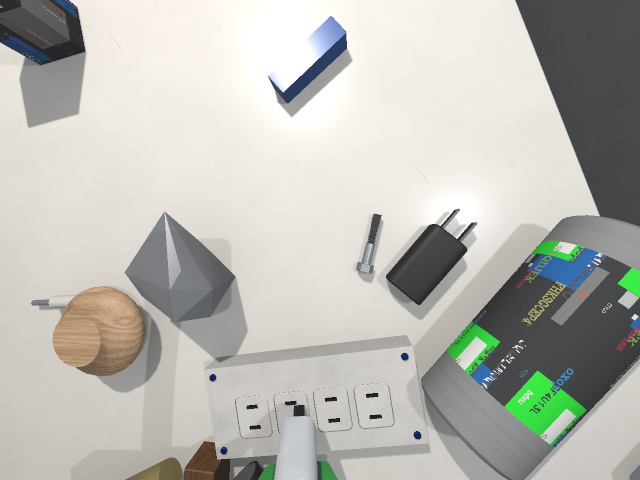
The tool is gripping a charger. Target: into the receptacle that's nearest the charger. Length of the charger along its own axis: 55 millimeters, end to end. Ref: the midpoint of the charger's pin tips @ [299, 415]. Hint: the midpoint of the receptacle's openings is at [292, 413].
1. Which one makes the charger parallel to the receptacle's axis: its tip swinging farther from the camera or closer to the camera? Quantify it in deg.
farther, 2.2 degrees
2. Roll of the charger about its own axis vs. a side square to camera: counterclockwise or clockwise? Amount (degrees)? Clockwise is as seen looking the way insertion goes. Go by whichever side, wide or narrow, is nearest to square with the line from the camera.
counterclockwise, 3.7 degrees
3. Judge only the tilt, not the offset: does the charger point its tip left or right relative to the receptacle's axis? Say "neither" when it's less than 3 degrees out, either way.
left
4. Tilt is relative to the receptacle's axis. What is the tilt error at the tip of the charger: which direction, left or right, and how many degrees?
Left, 9.8°
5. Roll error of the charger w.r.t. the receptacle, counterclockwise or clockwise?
clockwise
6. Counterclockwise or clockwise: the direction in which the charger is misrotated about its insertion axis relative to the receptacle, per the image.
clockwise
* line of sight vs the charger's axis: 37.1 degrees
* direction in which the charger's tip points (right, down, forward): [-0.04, -0.09, 1.00]
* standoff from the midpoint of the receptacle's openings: 1.2 mm
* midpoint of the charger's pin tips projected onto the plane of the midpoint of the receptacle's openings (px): [299, 414]
